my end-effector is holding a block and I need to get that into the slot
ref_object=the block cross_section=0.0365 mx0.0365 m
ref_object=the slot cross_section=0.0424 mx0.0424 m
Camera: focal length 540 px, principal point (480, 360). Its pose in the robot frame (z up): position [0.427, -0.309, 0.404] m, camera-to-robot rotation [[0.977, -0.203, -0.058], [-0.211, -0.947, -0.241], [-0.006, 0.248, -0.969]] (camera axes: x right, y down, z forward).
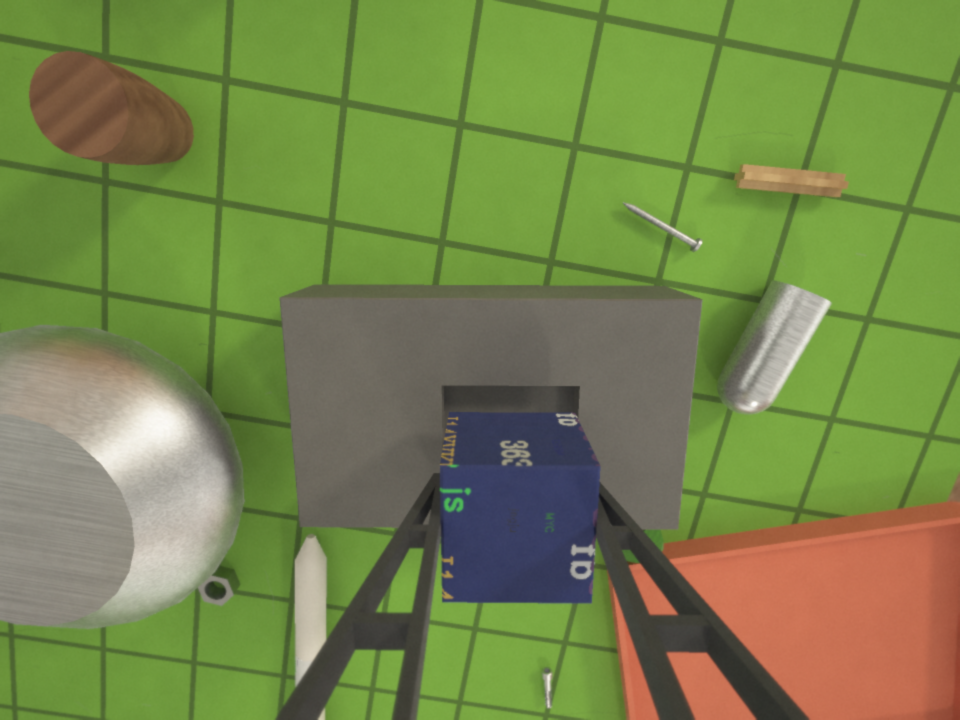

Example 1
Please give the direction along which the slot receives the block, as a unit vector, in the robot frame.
[0.00, 0.00, -1.00]
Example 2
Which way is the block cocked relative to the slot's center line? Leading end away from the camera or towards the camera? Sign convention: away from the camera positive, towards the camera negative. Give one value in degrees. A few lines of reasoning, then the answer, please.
If it were straight, the block would be seen about 26° from end-on
It's seen about 26° from end-on
Its back end leans 26 - 26 = 0°
Answer: 0
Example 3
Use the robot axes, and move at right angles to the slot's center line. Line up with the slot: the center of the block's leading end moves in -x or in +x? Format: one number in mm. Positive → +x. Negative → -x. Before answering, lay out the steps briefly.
Move right ≈ 0.2 mm, along [1.00, -0.10, 0.00]
Move away from the camera ≈ -1.9 mm, along [-0.10, -1.00, 0.00]
x: 0.2 × 1.0 + -1.9 × -0.1 = 0.4 mm
Answer: 0.4
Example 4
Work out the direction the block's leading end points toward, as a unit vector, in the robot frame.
[0.00, 0.00, -1.00]
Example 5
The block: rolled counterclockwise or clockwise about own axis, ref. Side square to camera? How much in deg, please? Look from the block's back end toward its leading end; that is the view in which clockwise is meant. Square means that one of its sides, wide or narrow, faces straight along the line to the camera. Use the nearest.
7° clockwise
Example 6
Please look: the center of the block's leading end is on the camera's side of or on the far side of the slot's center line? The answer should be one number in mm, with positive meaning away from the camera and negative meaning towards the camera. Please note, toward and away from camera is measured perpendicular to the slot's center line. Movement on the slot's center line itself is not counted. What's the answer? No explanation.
1.9
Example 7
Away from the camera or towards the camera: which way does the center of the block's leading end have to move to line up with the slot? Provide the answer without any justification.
Towards
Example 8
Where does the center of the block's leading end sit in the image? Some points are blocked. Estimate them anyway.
(510, 469)
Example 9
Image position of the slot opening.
(509, 449)
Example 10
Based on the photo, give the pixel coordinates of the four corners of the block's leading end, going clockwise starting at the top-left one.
(451, 413), (572, 414), (566, 521), (452, 521)
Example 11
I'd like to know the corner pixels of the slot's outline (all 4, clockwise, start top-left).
(441, 385), (579, 386), (573, 510), (443, 509)
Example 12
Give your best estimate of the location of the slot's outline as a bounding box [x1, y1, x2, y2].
[441, 385, 579, 510]
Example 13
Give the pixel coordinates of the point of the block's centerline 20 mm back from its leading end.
(514, 502)
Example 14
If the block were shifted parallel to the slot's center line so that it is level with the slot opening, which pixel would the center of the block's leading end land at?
(509, 455)
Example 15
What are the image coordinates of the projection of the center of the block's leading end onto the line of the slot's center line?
(511, 463)
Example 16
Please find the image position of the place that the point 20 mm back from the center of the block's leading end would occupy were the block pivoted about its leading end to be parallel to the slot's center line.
(514, 502)
